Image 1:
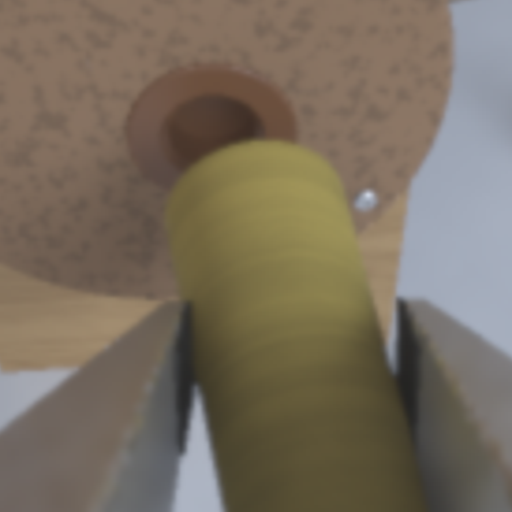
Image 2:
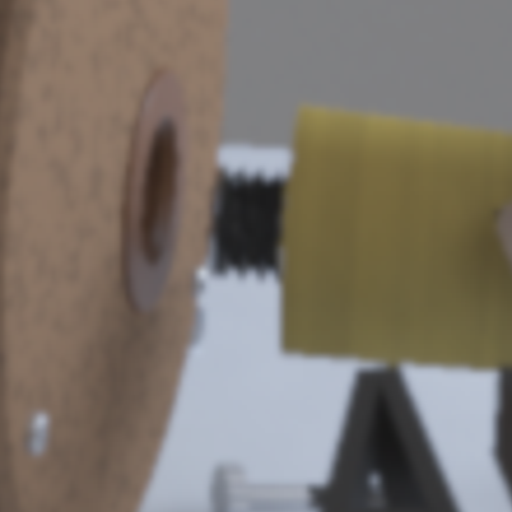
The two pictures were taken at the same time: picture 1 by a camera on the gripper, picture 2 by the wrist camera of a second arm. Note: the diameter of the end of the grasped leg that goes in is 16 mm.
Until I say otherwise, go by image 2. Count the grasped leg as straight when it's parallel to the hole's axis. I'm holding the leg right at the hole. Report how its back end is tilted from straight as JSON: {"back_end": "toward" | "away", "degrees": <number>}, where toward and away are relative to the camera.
{"back_end": "away", "degrees": 5}
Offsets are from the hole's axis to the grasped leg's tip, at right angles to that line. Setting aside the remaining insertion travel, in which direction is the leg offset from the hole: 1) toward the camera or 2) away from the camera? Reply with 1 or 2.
2
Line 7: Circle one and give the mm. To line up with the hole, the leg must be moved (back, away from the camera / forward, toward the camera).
Forward, toward the camera, 7 mm
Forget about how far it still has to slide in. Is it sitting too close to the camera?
No
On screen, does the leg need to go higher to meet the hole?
Yes
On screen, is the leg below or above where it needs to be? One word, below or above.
below
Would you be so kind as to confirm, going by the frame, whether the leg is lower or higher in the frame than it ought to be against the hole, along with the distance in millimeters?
Lower, 3 mm
